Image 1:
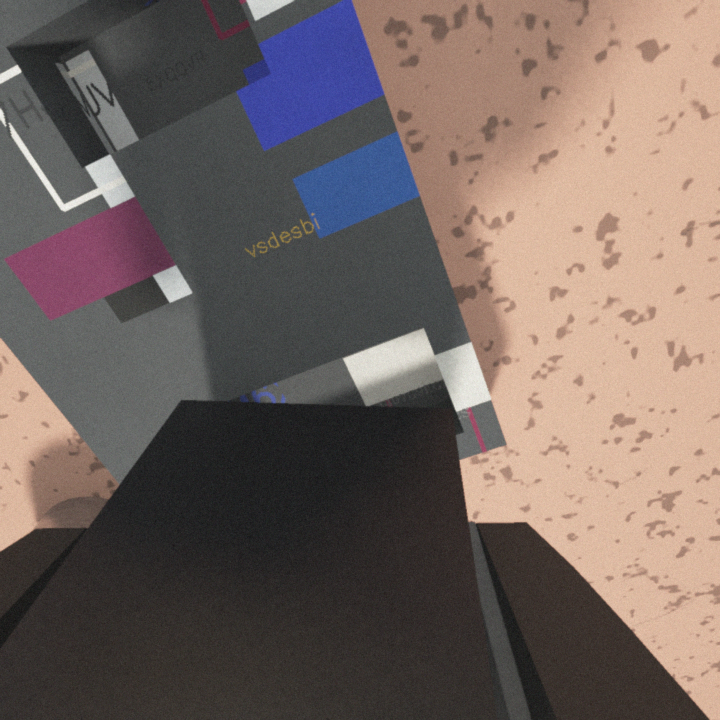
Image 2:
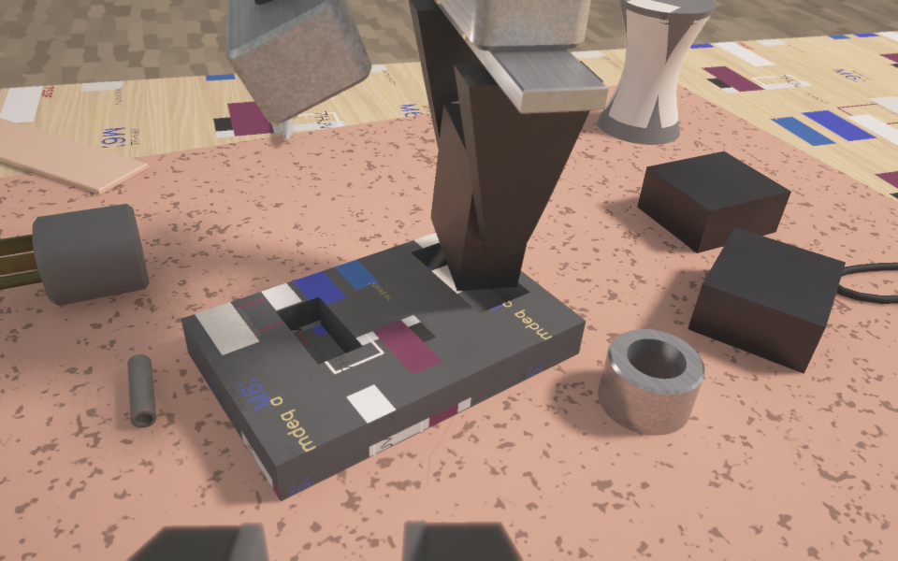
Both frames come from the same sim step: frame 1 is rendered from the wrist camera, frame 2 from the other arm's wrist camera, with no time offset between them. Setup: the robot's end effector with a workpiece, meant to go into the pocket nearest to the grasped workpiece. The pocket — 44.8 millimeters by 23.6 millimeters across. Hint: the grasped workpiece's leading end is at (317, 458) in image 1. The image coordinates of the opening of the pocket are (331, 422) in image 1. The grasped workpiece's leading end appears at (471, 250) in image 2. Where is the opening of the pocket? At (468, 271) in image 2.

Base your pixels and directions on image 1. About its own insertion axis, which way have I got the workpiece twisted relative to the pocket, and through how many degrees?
Clockwise, through 22 degrees.
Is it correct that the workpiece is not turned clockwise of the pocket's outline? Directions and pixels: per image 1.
No
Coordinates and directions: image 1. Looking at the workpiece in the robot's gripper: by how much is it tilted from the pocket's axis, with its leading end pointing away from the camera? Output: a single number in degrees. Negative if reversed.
-3
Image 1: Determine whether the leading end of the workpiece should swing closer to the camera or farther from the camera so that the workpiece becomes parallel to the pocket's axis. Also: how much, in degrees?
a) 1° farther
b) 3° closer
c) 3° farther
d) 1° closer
c
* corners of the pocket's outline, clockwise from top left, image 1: (196, 412), (423, 326), (464, 432), (256, 502)
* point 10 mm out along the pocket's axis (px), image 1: (329, 455)
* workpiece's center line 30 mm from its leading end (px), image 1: (277, 627)
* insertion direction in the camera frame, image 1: [0.00, -0.44, 0.90]
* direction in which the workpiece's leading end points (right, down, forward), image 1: [0.08, -0.48, 0.88]
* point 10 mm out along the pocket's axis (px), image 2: (470, 250)
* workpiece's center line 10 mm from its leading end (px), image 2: (475, 229)
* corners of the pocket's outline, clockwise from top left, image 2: (410, 252), (458, 235), (530, 292), (480, 313)
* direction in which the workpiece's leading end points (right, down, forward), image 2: [-0.11, 0.76, 0.65]
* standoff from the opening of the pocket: 11 mm
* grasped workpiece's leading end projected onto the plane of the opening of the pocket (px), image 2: (469, 274)
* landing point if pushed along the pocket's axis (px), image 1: (321, 422)
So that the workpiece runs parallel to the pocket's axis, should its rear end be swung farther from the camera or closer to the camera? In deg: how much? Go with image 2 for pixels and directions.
farther, 4°
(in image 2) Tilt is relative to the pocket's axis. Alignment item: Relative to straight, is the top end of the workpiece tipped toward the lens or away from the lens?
The top end is tipped 4° toward the lens.
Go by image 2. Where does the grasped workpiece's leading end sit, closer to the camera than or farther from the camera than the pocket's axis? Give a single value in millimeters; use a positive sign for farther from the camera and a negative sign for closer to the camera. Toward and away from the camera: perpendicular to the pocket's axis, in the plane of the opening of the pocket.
-2
